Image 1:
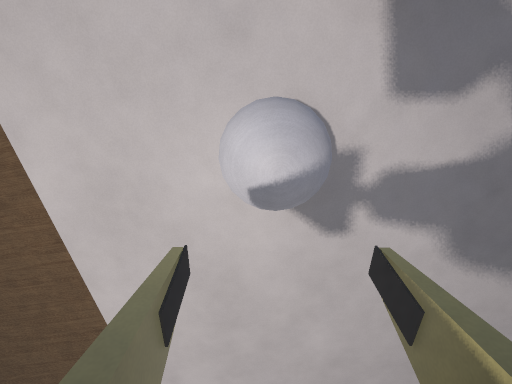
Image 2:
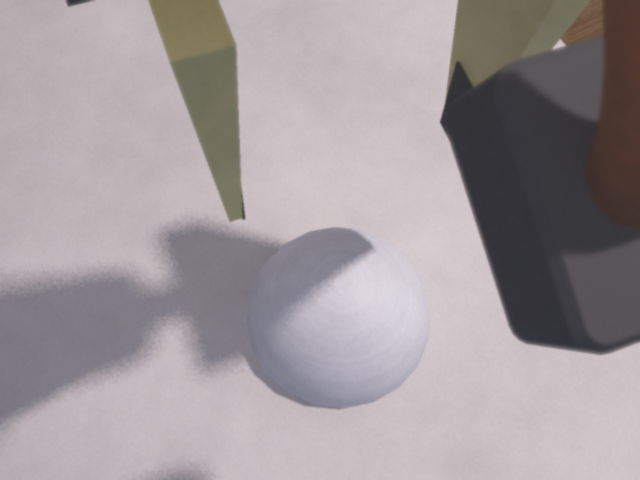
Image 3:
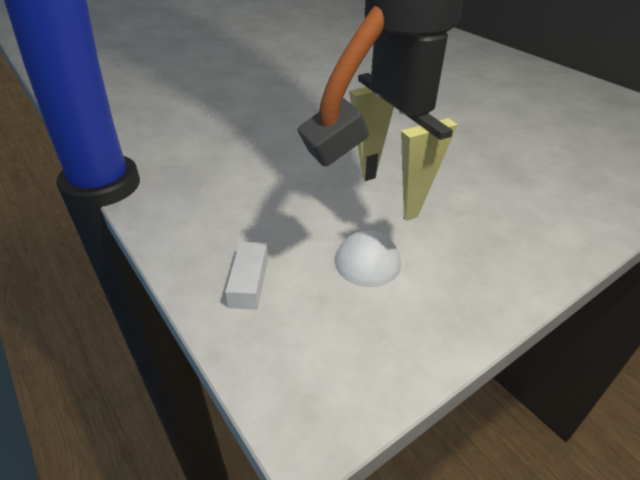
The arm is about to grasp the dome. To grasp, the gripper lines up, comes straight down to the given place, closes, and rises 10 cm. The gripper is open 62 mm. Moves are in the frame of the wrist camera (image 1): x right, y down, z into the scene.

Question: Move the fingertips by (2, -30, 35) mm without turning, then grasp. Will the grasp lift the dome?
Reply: No.
